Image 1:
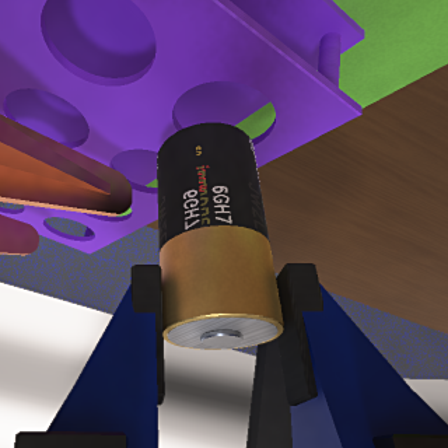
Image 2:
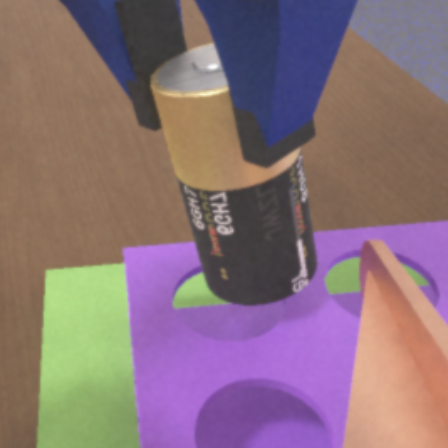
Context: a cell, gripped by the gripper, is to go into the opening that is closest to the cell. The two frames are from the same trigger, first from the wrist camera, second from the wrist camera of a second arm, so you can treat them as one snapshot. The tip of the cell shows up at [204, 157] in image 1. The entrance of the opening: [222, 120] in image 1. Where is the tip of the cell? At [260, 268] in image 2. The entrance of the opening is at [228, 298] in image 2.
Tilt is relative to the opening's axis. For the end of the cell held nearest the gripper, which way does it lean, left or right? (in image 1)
right

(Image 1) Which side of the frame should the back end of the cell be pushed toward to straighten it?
Left

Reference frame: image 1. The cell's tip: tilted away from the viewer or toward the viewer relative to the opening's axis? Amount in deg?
7 degrees away

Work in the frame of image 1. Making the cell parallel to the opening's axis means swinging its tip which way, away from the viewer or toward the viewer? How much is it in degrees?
7 degrees toward

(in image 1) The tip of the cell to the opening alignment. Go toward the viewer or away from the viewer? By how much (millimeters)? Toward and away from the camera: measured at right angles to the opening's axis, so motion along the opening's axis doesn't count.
7 mm toward

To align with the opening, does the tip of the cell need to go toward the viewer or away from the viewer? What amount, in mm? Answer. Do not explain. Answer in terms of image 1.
7 mm toward
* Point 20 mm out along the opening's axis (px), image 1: [211, 186]
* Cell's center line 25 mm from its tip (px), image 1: [211, 236]
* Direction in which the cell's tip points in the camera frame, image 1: [0.01, -0.90, 0.45]
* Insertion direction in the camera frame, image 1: [0.21, -0.92, 0.32]
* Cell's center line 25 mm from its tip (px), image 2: [240, 176]
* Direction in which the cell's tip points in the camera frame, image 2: [0.23, 0.80, 0.55]
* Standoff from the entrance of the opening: 7 mm
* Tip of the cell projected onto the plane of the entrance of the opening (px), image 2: [258, 291]
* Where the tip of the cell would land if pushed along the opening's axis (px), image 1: [208, 135]

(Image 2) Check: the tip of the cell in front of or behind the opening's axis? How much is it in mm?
3 mm behind

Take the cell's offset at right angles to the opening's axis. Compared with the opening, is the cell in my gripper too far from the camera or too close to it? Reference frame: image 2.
It's too far from the camera.

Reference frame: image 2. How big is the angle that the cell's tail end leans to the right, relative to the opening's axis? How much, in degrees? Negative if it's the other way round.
-13
